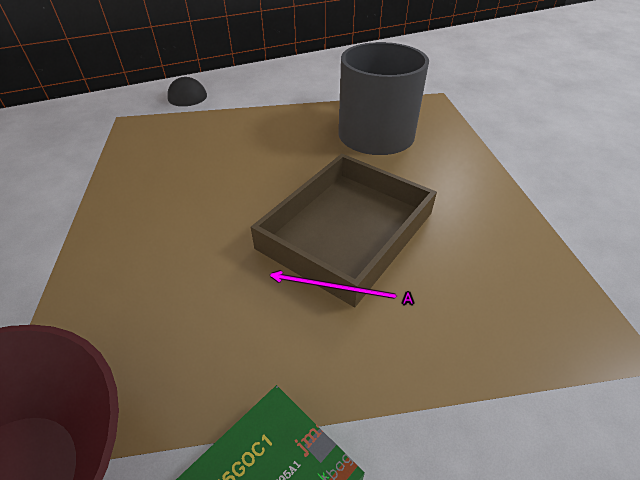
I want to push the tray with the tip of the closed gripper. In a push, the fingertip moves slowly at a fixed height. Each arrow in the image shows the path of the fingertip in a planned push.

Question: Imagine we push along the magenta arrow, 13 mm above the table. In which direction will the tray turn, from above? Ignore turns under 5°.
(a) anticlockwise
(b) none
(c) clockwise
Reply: c
